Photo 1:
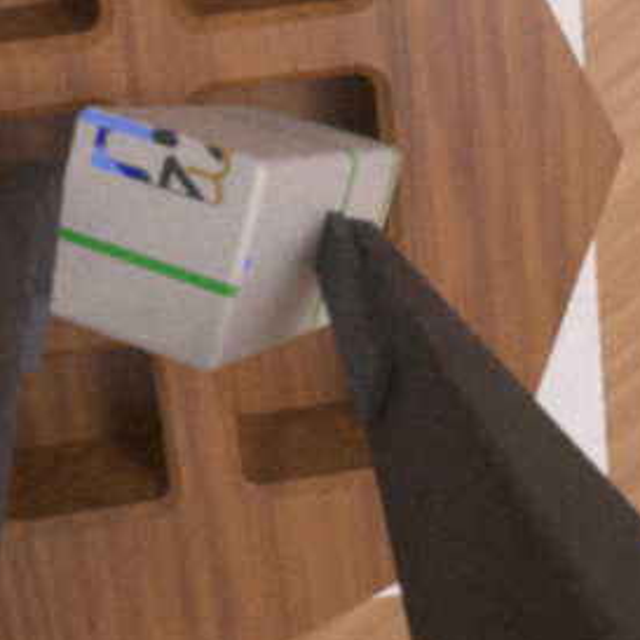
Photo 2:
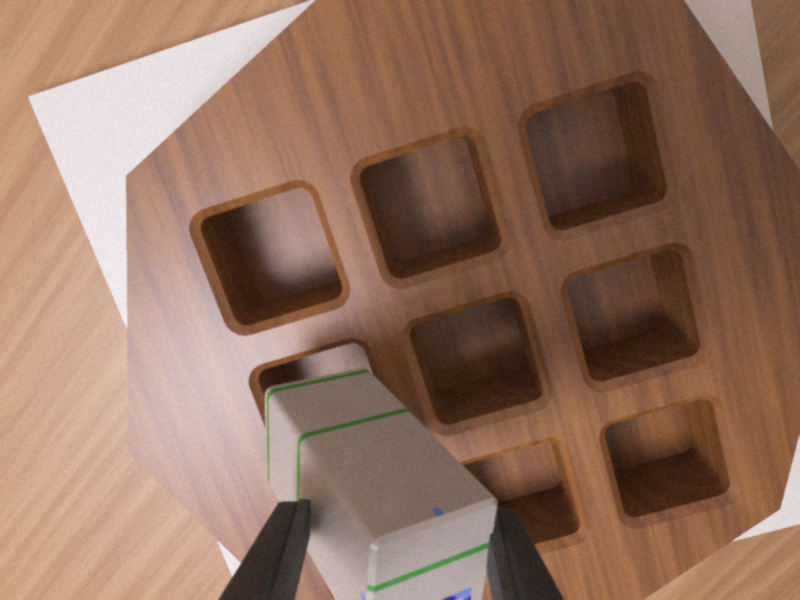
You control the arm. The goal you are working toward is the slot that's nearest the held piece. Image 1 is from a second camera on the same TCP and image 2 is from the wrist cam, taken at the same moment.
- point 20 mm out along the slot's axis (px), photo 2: (313, 446)
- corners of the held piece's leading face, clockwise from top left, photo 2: (267, 388), (363, 368), (359, 451), (268, 476)

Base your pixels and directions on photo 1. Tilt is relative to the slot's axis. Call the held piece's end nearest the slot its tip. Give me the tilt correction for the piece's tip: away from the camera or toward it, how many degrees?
Toward the camera, 24°

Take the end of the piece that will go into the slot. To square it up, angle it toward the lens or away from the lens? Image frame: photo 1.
Toward the lens
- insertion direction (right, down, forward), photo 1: [-0.11, -0.26, 0.96]
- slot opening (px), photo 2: (324, 409)
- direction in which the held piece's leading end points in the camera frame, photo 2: [-0.49, -0.37, 0.79]
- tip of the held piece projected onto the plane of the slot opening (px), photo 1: (296, 183)
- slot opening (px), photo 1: (294, 172)
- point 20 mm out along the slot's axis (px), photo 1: (309, 220)
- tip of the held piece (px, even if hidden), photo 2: (316, 421)
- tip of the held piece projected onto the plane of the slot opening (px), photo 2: (322, 403)
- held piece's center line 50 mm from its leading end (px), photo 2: (430, 573)

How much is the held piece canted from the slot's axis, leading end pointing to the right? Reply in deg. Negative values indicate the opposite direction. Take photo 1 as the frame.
21
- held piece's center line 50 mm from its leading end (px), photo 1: (147, 236)

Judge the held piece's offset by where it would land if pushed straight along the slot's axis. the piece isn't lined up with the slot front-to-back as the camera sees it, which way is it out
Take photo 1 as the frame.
back, away from the camera

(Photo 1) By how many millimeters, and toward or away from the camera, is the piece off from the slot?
1.6 mm away from the camera.
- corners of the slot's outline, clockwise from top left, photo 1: (192, 98), (376, 74), (392, 244), (215, 269)

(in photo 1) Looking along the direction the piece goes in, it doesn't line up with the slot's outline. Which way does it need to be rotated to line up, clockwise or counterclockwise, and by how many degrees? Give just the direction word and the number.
counterclockwise 19
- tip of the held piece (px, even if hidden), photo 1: (304, 207)

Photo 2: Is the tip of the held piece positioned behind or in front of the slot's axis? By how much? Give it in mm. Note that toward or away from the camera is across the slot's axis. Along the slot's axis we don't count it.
in front, 1.3 mm

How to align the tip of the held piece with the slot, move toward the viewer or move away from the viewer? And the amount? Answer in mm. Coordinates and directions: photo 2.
away, 1.3 mm

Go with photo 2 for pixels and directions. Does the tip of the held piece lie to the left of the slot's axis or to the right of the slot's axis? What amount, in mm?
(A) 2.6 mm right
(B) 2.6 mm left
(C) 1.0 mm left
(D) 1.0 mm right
C
